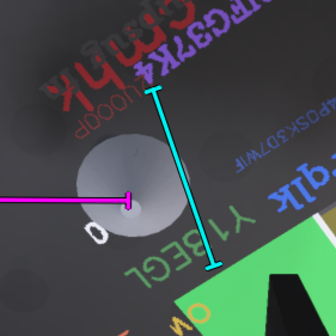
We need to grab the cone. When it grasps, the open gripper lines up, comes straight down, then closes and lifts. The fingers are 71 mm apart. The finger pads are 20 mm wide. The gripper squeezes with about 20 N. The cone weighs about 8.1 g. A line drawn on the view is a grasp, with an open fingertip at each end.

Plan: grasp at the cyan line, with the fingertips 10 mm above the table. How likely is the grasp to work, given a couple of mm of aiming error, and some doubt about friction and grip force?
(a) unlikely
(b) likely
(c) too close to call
a
